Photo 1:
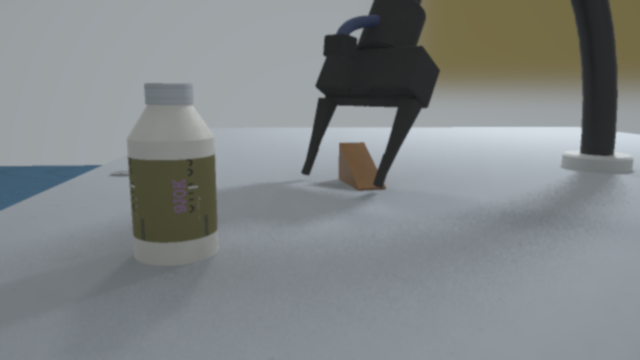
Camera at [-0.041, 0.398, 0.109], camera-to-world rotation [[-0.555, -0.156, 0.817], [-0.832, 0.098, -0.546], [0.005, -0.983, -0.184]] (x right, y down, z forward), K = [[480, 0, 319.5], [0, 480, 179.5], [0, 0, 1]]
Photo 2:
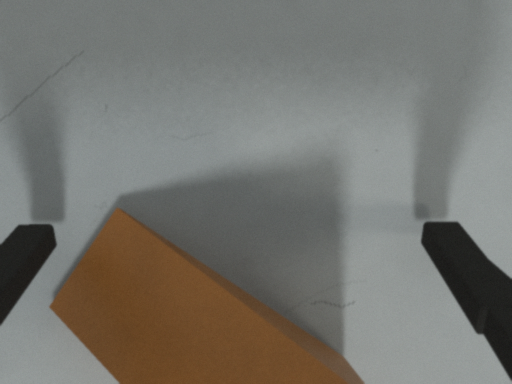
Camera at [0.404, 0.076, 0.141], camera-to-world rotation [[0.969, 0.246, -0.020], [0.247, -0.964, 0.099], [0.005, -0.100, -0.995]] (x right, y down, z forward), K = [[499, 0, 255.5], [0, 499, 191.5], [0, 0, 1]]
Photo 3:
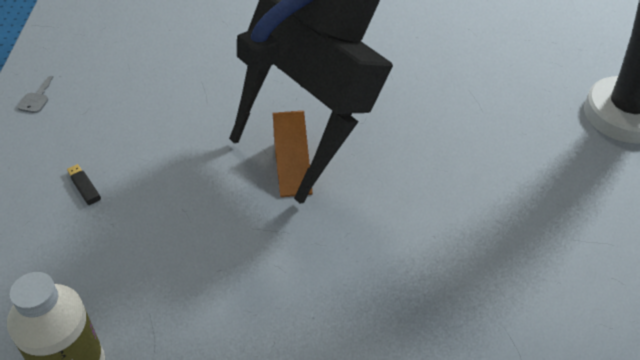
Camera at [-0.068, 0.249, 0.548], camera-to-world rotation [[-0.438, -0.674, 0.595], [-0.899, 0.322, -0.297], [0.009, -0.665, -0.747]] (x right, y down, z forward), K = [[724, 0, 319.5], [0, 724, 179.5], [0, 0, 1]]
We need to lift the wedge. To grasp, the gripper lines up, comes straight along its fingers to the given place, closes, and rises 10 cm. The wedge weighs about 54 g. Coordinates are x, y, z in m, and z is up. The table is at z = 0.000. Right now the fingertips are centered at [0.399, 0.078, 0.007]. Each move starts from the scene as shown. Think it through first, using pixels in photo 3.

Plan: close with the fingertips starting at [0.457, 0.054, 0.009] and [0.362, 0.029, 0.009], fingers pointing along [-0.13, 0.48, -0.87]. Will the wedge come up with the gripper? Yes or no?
Open fingertips: [264, 125] and [324, 177]
Their height above the table: 0.009 m
Way in: clear.
The fingers overlap it by 0.043 m from their tips.
They meet a corner or a slope.
That's too steep for friction to hold.
Answer: No

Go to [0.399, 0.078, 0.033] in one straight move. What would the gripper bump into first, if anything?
Path of the gripper's tip: [265, 169] to [263, 152]
Height above the table: 0.007 m to 0.033 m
Nothing is in the way.
Answer: Nothing

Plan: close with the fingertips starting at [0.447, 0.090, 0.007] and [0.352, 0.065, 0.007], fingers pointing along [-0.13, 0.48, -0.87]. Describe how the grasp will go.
Open fingertips: [236, 143] and [295, 198]
Their height above the table: 0.007 m
Way in: clear.
The fingers overlap it by 0.019 m from their tips.
They meet a corner or a slope.
That's too steep for friction to hold.
Answer: It slips out of the fingers as they lift.

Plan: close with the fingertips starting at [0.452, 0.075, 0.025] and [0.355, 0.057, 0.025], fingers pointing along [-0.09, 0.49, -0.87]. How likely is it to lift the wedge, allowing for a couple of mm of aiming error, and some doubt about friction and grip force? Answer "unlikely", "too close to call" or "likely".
Open fingertips: [246, 124] and [301, 181]
Their height above the table: 0.025 m
Way in: clear.
The fingers overlap it by 0.004 m from their tips.
They meet a corner or a slope.
That's too steep for friction to hold.
Answer: unlikely

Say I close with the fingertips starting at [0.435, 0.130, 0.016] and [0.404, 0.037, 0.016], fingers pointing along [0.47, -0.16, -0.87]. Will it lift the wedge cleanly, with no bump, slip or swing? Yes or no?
Open fingertips: [203, 156] and [299, 148]
Their height above the table: 0.016 m
Way in: a finger hits the wedge at [307, 141].
Answer: No

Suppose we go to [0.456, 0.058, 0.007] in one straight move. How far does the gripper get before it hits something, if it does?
Path of the gripper's tip: [265, 169] to [260, 128]
Height above the table: 0.007 m to 0.007 m
After 0.012 m, a finger hits the wedge at [297, 188].
Answer: About 0.012 m

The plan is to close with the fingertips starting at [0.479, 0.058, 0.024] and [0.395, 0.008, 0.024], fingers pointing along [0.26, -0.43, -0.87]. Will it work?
Open fingertips: [251, 103] and [328, 139]
Their height above the table: 0.024 m
Way in: clear.
The fingers overlap it by 0.025 m from their tips.
They meet a corner or a slope.
That's too steep for friction to hold.
Answer: No

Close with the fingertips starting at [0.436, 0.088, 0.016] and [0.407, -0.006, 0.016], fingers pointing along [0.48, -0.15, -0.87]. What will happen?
Open fingertips: [241, 143] and [335, 133]
Their height above the table: 0.016 m
Way in: clear.
The fingers overlap it by 0.022 m from their tips.
Width at the pads: 0.032 m
Once gripped, the pads press on it head-on.
Weight: about 54 g
Center of mass: [291, 150]
The pads can hold that.
Answer: It's held firmly, and lifts cleanly.
